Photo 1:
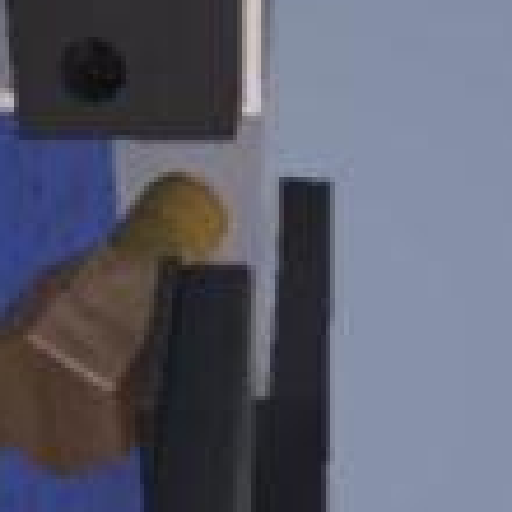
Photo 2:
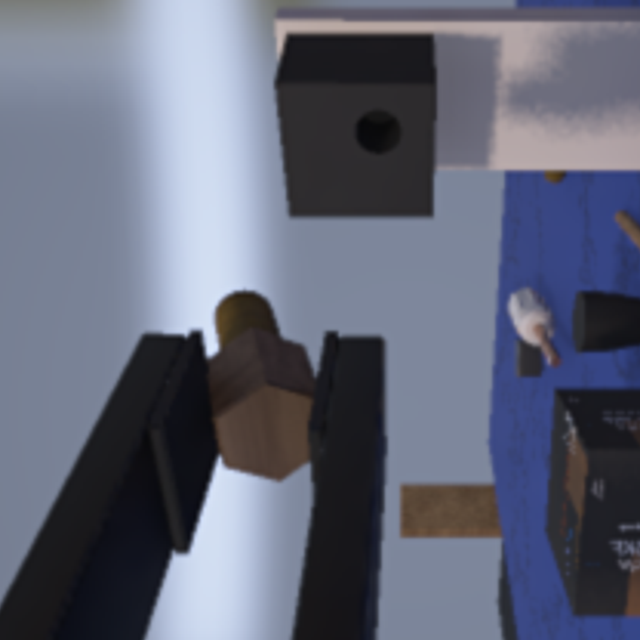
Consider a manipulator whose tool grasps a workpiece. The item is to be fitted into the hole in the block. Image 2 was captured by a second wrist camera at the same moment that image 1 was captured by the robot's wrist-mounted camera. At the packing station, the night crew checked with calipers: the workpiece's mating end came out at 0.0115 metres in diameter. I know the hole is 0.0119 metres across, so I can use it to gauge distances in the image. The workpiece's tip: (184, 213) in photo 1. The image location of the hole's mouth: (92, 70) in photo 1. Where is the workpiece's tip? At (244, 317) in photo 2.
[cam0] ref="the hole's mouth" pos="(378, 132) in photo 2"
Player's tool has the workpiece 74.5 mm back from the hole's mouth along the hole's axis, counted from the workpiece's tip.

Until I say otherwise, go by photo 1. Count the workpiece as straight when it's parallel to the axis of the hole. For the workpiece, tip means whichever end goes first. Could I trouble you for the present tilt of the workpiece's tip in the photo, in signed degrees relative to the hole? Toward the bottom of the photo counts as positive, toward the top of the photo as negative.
-11°
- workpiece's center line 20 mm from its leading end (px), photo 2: (256, 368)
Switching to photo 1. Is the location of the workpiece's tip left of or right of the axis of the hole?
right
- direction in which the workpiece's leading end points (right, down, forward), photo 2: [-0.27, -0.53, 0.81]
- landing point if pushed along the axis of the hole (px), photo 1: (227, 74)
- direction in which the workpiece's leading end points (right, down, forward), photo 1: [0.29, -0.59, 0.75]
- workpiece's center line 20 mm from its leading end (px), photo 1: (122, 301)
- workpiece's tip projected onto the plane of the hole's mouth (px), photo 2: (283, 131)
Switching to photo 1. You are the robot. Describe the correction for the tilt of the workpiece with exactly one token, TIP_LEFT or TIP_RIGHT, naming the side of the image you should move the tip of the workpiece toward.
TIP_LEFT
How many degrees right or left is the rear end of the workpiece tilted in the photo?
15° left.
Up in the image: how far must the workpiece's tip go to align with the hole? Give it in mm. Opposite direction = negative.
+1
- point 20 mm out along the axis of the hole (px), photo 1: (71, 99)
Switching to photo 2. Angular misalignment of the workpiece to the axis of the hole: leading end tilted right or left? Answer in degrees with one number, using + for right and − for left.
-13
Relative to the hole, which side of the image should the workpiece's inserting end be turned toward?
Right
